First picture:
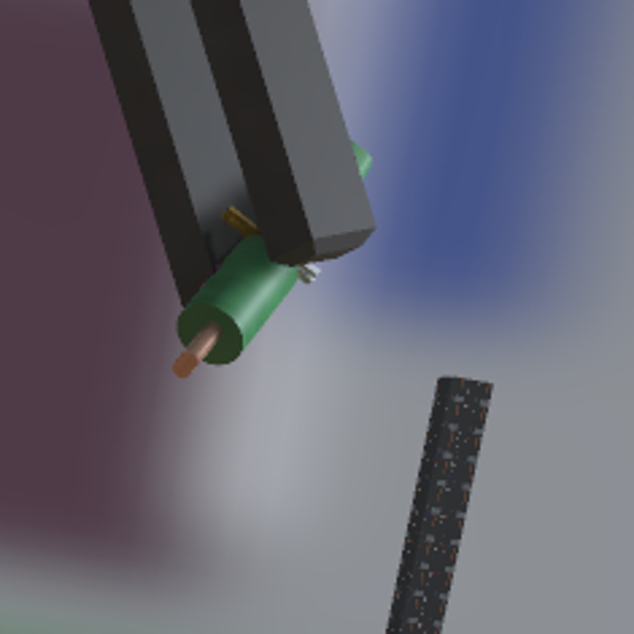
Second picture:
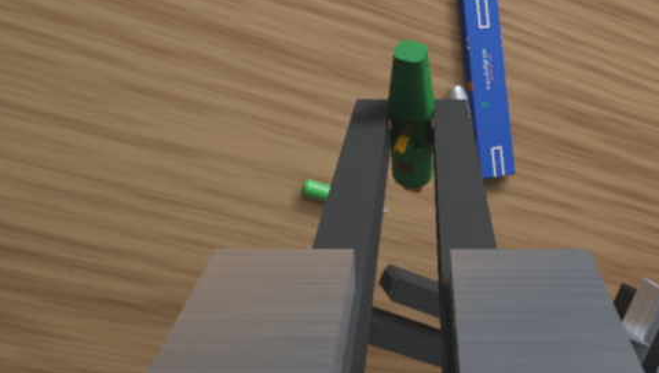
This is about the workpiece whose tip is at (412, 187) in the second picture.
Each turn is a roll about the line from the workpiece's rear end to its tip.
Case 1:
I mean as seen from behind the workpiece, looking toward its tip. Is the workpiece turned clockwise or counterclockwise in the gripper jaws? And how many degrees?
clockwise, 18°
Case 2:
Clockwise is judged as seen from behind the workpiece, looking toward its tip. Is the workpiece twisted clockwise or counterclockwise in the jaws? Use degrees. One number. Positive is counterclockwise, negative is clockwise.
-18
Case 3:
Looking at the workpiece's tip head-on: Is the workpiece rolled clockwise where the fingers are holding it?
no
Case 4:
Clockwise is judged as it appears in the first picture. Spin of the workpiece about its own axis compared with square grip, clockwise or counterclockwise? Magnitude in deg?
counterclockwise, 18°
